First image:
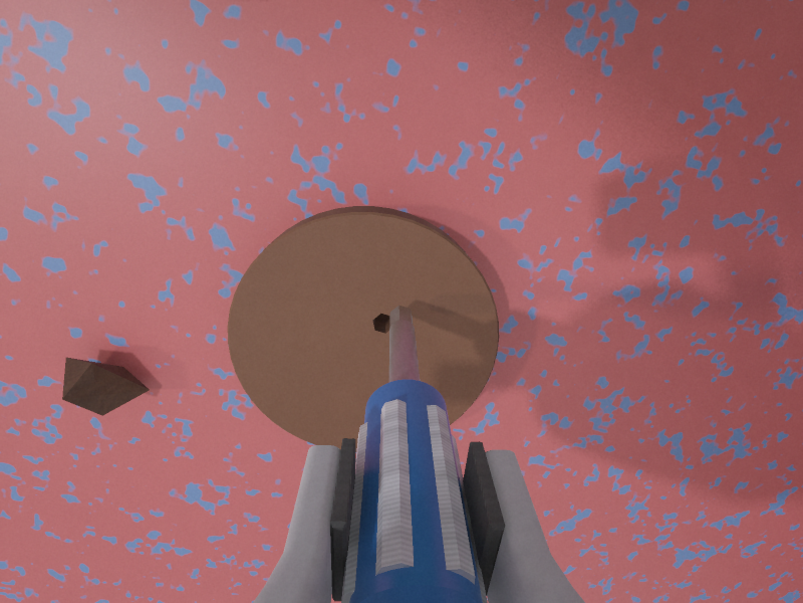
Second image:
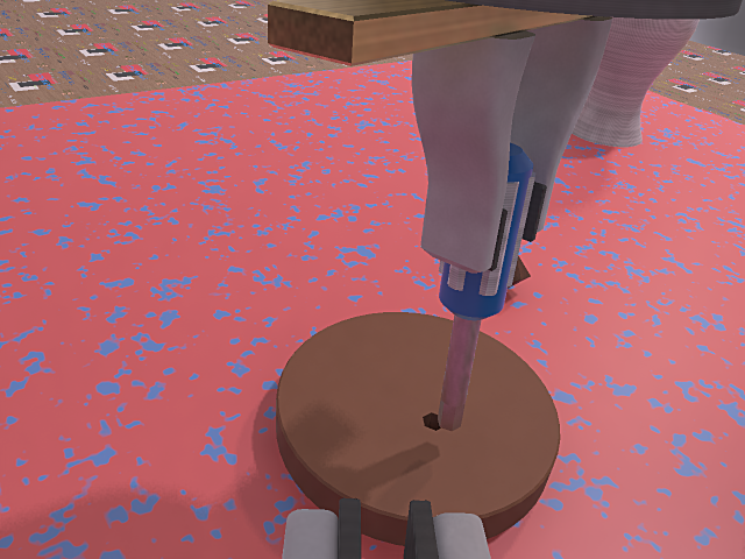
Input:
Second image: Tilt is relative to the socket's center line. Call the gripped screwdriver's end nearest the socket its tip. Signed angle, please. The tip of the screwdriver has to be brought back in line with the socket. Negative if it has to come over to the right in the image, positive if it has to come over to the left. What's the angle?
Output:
3°

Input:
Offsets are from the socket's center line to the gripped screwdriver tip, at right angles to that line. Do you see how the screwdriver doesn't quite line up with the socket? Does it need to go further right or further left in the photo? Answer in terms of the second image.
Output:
It needs to go further left.

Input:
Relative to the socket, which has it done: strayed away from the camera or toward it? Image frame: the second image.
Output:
toward

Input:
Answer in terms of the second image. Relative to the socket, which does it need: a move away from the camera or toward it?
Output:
away

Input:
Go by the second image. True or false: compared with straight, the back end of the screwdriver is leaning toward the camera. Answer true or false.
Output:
false
